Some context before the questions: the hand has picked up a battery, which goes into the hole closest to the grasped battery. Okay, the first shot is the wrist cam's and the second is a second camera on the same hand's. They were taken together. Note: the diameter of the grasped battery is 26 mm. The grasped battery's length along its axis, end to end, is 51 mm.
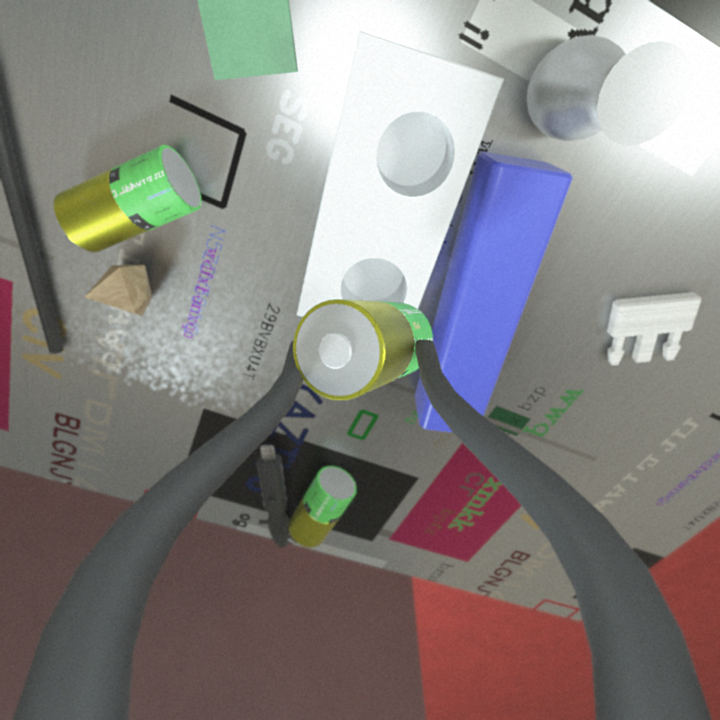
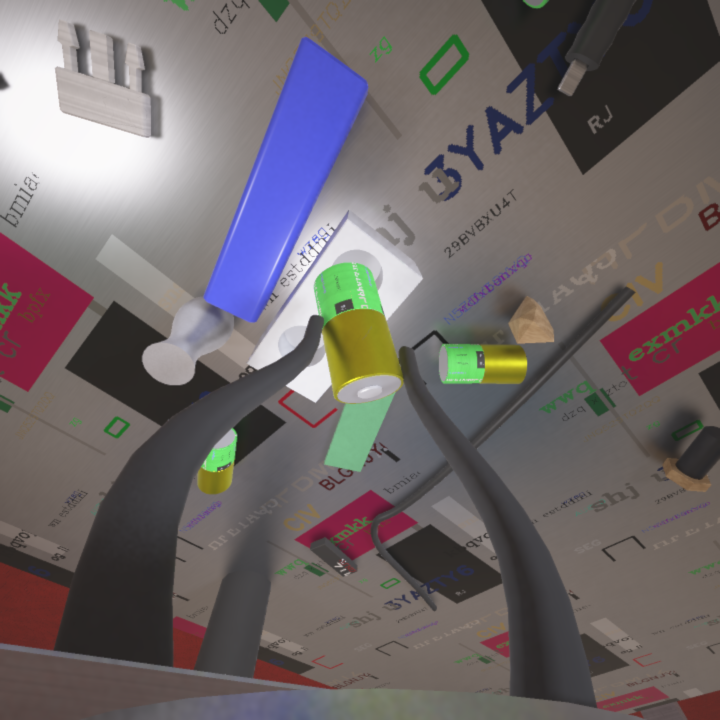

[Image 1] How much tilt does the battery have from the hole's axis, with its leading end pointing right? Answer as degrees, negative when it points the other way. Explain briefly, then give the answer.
Leading end at (397, 338)
50 mm back along its center line: (336, 350)
If it were straight, that would be at (409, 432)
The difference has a component of 64.4 px left
At about 3.86 px/mm, that's 64.4 / 3.86 = 16.7 mm
Its back end leans asin(16.7 / 50) = 20° that way, so its leading end points right
Answer: +20

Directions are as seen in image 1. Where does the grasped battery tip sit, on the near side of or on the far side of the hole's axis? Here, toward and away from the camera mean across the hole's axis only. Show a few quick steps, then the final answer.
Image 1: leading end at (397, 338), hole at (373, 290)
Image 2: leading end at (343, 283), hole at (356, 276)
Let g be the gap along the axis, d the offset away from image 1's camera, and s the offset to the right in image 1
s ≈ 7.1 mm
In image 1 it looks 17.6 mm out along the axis: 0.4 g + 0.92 d - 0.04 s = 17.6
In image 2 it looks 3.0 mm out along the axis: 0.3 g - 0.92 d - 0.24 s = 3.0
Solving: g = 32.3 mm, d = 5.4 mm
Answer: far side

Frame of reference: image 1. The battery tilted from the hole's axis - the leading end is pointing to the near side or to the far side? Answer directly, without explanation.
far side

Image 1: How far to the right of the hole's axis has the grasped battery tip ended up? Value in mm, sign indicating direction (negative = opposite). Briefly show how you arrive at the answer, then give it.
Leading end at (397, 338), hole at (373, 290)
Gap along the axis ≈ 32.2 mm
Pushed straight in, it lands at (392, 300)
Its miss has a component of 17.1 px right
Scale that way ≈ 2.42 px/mm
Offset = 17.1 / 2.42 = 7.1 mm
Answer: +7.1

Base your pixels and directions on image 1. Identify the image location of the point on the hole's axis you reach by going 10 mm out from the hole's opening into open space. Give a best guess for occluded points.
(374, 300)

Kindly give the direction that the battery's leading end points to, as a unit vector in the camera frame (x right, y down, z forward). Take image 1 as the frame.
[0.38, -0.11, 0.92]

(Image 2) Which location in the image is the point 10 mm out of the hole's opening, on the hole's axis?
(356, 282)

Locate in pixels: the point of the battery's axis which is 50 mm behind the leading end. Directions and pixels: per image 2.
(369, 390)

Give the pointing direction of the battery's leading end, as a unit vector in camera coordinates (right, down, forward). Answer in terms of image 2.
[-0.21, -0.86, 0.47]

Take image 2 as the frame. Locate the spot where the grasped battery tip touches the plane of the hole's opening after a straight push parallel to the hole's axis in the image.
(345, 262)

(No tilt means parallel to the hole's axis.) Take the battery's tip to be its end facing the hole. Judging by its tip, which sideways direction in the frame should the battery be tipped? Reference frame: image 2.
Right

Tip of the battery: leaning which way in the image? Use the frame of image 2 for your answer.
Left
